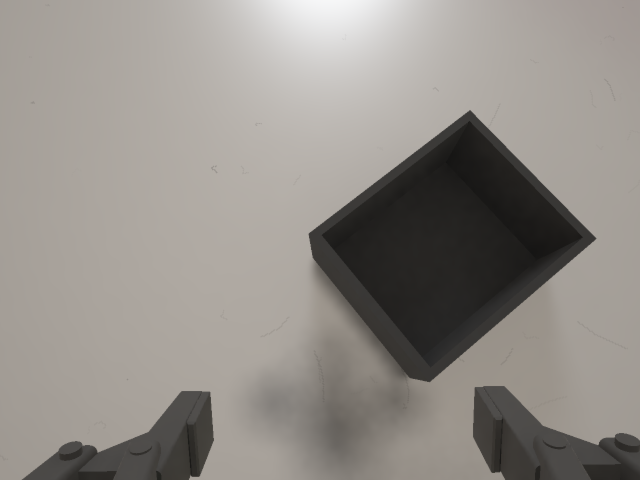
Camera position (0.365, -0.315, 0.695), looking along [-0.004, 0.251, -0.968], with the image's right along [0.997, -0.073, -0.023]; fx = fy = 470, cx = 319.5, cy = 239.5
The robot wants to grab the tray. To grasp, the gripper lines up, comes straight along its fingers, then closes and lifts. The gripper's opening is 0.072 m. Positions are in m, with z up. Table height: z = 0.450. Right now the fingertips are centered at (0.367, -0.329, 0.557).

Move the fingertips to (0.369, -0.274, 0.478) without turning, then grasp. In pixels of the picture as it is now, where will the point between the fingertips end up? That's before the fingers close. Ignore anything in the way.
(332, 269)

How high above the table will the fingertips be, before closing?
0.028 m

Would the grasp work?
Yes.

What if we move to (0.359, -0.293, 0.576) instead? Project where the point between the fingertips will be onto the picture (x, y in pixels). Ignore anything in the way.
(302, 273)

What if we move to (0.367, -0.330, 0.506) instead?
(339, 402)
